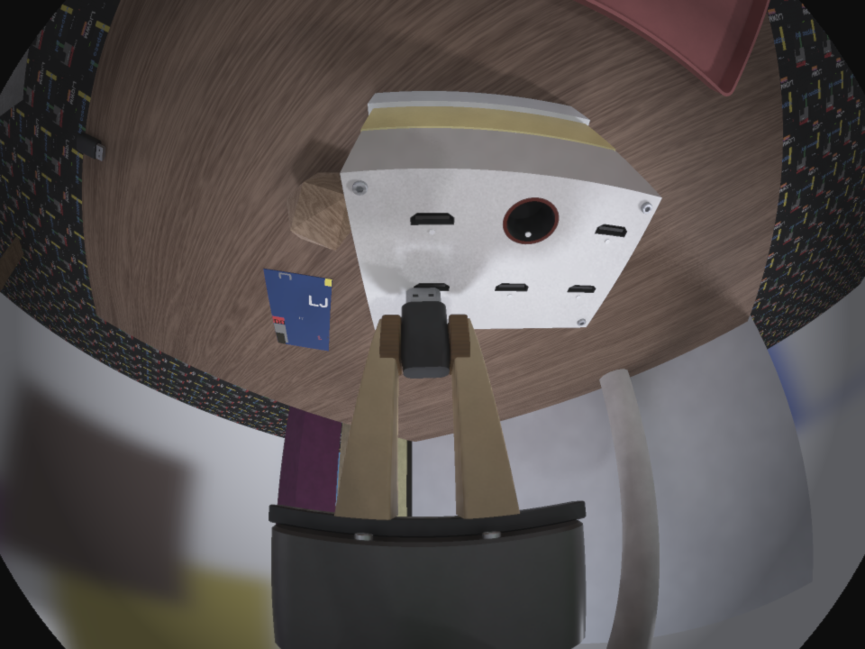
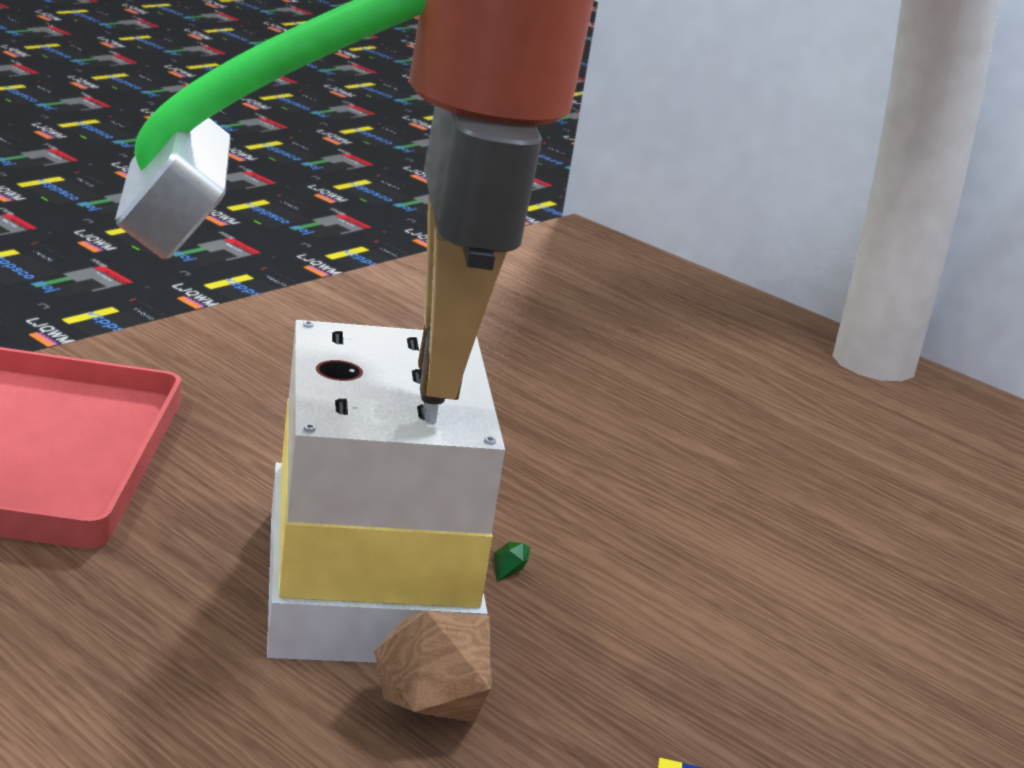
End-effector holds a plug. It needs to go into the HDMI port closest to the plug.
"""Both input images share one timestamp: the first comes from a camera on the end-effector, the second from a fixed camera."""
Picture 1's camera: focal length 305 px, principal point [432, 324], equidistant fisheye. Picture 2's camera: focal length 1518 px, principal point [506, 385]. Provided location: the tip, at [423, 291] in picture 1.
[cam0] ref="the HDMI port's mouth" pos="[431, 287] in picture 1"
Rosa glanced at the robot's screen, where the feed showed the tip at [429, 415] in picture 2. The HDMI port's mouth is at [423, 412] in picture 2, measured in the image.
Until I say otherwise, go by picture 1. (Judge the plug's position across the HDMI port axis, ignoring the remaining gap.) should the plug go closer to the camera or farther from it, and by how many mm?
closer to the camera, 2 mm
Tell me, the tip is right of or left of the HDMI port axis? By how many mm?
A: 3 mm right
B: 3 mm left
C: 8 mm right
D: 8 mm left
B
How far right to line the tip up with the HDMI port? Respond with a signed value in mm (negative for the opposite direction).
+3
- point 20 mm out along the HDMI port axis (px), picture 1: [432, 328]
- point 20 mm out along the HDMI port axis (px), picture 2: [429, 368]
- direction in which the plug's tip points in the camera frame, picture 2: [-0.14, 0.91, 0.40]
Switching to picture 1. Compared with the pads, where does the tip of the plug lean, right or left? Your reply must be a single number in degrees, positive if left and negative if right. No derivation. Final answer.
+2
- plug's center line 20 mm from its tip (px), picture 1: [424, 332]
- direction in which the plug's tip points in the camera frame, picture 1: [-0.05, -0.82, 0.57]
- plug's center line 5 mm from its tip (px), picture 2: [430, 404]
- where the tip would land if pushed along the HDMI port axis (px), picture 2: [429, 416]
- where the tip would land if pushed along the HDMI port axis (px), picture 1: [423, 290]
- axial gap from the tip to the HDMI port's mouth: 0 mm
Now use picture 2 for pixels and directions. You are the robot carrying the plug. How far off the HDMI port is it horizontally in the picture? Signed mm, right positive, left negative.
+2 mm
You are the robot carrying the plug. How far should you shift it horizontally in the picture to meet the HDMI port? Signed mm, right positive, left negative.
-2 mm
